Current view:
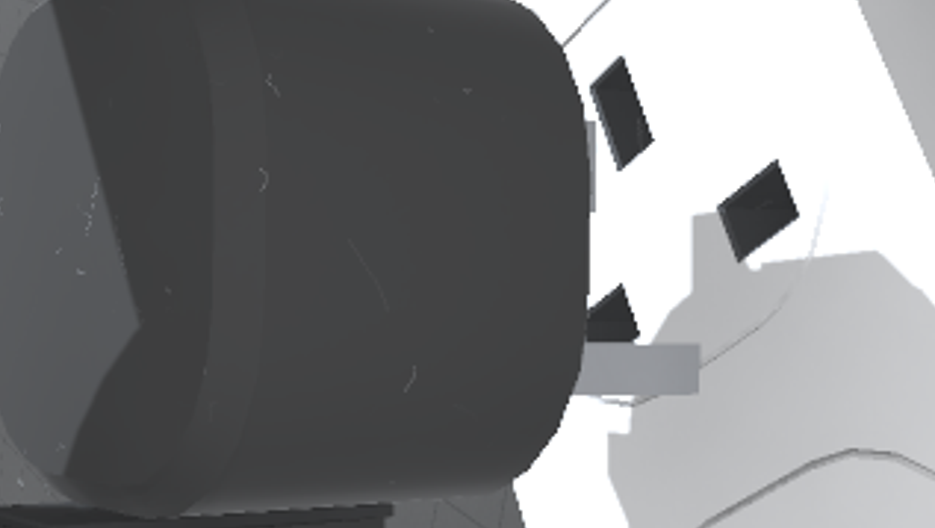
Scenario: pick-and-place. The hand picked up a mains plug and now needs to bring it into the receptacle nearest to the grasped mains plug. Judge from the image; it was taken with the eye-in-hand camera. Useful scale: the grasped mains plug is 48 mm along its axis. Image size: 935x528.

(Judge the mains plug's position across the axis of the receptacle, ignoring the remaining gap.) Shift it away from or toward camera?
Away
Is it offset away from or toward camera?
Toward
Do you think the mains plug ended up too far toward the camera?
Yes
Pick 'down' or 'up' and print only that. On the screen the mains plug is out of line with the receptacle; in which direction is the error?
down
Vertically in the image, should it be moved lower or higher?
Higher
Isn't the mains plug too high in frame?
No
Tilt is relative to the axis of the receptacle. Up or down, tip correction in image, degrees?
Up 1.5°
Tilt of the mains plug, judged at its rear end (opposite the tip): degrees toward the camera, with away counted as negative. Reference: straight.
4.3°
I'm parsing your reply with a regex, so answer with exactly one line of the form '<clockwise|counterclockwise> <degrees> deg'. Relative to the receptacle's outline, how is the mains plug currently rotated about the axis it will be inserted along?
clockwise 27.3 deg
